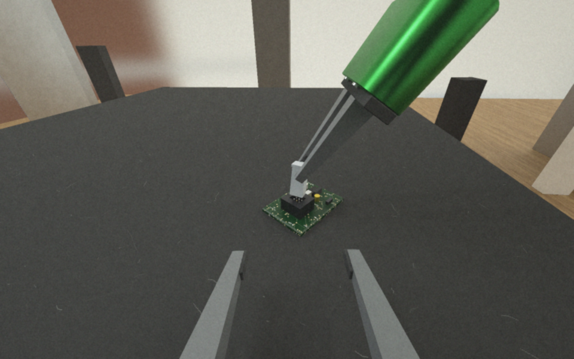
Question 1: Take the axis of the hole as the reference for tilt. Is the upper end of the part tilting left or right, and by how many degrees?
Right, 5 degrees

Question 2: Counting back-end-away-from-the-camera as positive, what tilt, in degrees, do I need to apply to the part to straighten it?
-7 degrees

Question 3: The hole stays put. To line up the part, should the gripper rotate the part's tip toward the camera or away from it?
Rotate the tip 7° away from the camera.
